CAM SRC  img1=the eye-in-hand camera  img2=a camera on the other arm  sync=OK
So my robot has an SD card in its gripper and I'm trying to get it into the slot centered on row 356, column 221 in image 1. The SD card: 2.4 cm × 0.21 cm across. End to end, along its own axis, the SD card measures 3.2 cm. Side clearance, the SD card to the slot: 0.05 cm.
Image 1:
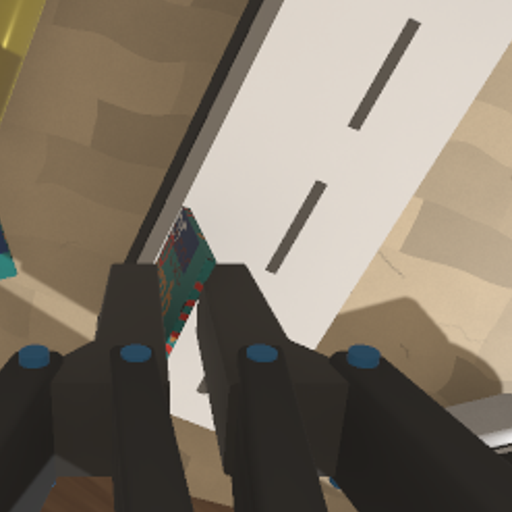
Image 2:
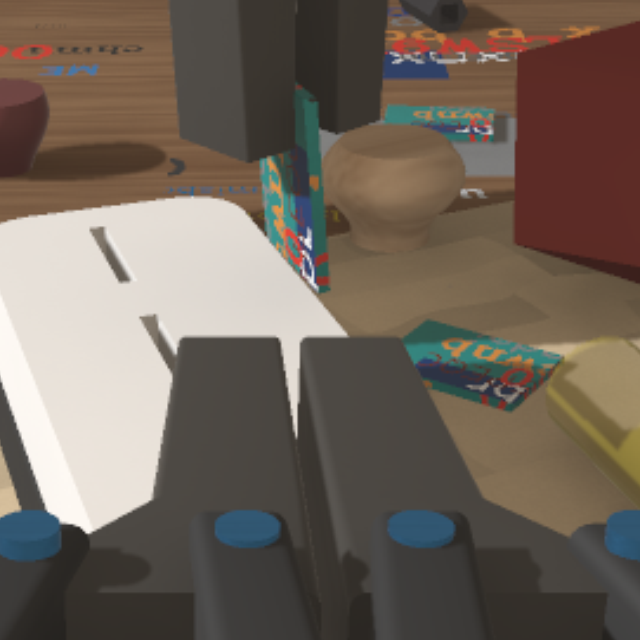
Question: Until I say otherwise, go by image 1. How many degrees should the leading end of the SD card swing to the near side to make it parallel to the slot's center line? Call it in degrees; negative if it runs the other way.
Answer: -2.7
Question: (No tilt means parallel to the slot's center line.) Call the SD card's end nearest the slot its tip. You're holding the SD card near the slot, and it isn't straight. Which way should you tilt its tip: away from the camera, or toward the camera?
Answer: away
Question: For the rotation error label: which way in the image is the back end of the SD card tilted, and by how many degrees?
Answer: Right, 4.2°
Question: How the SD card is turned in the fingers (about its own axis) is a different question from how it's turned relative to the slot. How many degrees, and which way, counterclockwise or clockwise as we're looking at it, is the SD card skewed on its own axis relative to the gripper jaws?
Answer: 22.8 degrees clockwise
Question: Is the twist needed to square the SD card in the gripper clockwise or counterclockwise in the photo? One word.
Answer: counterclockwise
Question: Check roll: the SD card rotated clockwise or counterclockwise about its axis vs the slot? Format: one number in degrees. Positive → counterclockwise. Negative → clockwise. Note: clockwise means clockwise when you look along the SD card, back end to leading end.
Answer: 1.6
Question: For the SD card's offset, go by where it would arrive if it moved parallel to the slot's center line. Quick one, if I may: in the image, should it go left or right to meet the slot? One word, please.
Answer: right
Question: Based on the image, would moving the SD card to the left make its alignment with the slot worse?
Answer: Yes
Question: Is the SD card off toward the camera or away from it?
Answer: toward
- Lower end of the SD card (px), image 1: (165, 251)
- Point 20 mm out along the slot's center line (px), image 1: (232, 397)
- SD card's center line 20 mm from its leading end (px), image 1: (177, 286)
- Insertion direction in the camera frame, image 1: [0.00, -0.42, 0.91]
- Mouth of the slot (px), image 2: (111, 253)
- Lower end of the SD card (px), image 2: (297, 264)
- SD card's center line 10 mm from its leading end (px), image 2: (292, 208)
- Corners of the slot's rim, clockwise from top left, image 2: (88, 228), (104, 226), (137, 280), (119, 283)
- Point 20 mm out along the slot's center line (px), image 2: (105, 143)
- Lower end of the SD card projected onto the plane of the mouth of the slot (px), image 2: (297, 280)
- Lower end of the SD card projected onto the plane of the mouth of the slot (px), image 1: (164, 247)
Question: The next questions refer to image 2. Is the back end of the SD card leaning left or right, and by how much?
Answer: Left, 4.7°
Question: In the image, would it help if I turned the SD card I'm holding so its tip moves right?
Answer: No
